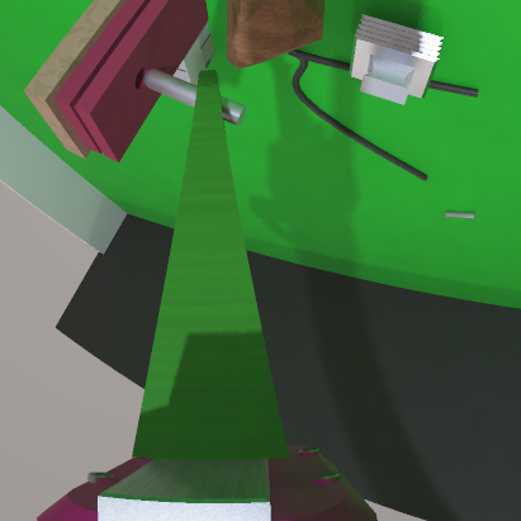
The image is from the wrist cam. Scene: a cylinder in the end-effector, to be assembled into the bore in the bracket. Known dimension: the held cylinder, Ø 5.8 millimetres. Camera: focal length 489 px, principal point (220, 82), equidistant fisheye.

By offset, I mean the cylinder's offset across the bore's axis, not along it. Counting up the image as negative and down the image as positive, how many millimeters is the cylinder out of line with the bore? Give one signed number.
-1.1 mm

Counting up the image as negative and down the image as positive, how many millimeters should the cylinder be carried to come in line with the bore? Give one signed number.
+1.1 mm

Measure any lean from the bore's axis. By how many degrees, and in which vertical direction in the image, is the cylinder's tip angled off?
2° up

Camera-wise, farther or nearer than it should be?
Farther

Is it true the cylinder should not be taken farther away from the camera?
Yes

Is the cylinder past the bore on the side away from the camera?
Yes
